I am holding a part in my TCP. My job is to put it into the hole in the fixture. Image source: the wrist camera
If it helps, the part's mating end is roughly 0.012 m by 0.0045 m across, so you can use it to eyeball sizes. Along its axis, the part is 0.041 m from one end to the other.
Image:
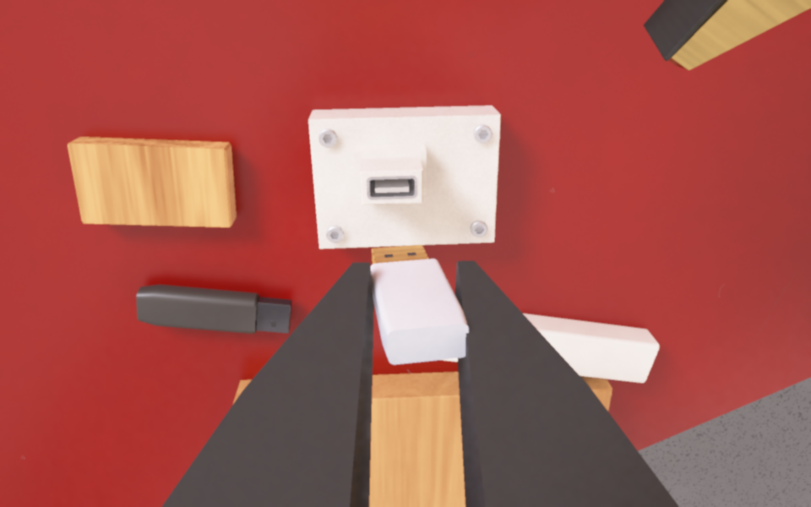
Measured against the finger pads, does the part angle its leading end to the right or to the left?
left

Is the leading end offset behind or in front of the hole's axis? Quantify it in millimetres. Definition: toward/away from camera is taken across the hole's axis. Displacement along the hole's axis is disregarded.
5.6 mm behind

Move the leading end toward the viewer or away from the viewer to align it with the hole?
toward

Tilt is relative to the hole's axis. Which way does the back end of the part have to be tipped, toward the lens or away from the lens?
Away from the lens

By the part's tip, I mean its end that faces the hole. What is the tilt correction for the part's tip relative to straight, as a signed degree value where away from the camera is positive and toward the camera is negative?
-3°
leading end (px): (397, 254)
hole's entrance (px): (392, 187)
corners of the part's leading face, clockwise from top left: (371, 247), (422, 244), (422, 261), (372, 265)
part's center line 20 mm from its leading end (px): (409, 291)
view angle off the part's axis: 23°
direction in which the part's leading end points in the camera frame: [-0.15, -0.36, 0.92]
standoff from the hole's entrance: 32.5 mm
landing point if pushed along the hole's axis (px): (392, 206)
